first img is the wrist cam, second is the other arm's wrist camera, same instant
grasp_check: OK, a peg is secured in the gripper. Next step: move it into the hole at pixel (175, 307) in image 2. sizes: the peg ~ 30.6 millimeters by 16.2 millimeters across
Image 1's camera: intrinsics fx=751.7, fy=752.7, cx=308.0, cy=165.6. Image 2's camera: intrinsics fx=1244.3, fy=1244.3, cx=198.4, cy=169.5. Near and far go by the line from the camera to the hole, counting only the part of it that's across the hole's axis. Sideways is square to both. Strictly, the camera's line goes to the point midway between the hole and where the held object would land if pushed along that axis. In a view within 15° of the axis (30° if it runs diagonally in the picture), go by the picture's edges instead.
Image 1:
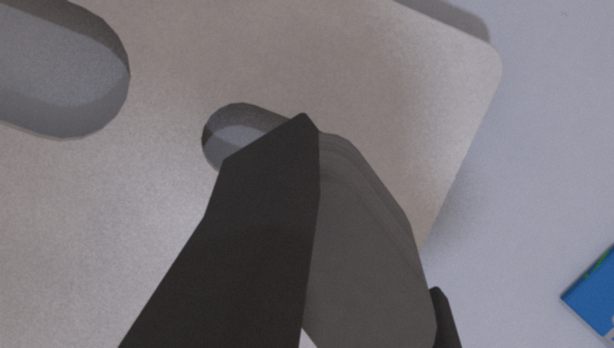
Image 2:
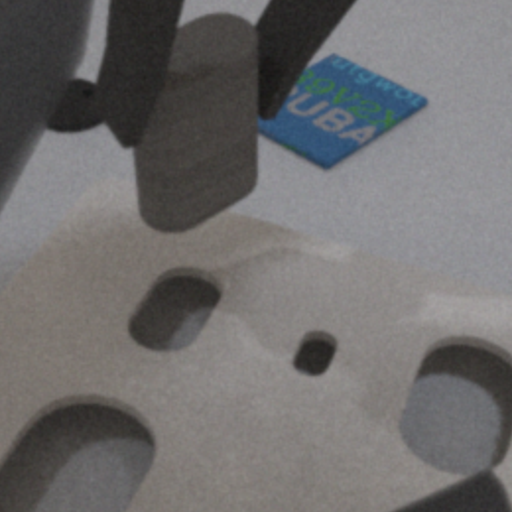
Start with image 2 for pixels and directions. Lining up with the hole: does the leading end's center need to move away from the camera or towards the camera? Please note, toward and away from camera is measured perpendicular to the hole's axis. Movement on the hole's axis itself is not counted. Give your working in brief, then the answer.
Image 2: leading end at x=198, y=192, hole at x=175, y=307
Image 1: leading end at x=346, y=205, hole at x=271, y=152
Let g be the gap along the axis, d the offset away from image 2's camera, and s the offset to the right in image 2
s ≈ 3.4 mm
In image 2 it looks 26.9 mm out along the axis: 0.74 g + 0.67 d - 0.01 s = 26.9
In image 1 it looks 10.8 mm across the axis (right is positive): 0.95 d - 0.3 s = 10.8
Solving: g = 25.1 mm, d = 12.4 mm
So: Towards
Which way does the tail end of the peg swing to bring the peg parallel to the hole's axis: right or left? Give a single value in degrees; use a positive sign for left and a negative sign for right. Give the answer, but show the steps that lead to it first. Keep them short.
Leading end at x=198, y=192
30 mm back along its center line: x=194, y=98
If it were straight, that would be at x=207, y=83
The difference has a component of 11.8 px left
At about 4.59 px/mm, that's 11.8 / 4.59 = 2.6 mm
Its tail end leans asin(2.6 / 30) = 5° that way, so its leading end points right
So: -5
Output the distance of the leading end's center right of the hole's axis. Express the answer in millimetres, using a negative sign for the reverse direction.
3.4
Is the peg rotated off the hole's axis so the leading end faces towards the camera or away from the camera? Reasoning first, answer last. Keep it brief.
If it were straight, the peg would be seen about 53° from end-on
It's seen about 43° from end-on
Its tail end leans 53 - 43 = 10° towards the camera, so its leading end points away from the camera
So: Away
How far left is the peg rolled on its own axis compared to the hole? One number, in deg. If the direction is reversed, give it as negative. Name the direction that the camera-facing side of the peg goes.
31
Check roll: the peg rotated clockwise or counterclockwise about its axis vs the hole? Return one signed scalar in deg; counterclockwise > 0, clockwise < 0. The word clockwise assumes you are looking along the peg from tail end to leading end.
-31
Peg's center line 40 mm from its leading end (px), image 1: x=343, y=275
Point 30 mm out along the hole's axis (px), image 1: x=284, y=196
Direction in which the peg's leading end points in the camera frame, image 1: [0.06, -0.19, 0.98]
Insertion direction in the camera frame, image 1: [-0.12, -0.28, 0.95]
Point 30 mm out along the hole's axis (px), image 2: x=182, y=207
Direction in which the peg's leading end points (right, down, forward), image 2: [0.03, 0.69, 0.72]
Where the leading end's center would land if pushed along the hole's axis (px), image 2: x=192, y=274
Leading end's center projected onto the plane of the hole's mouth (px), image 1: x=327, y=168
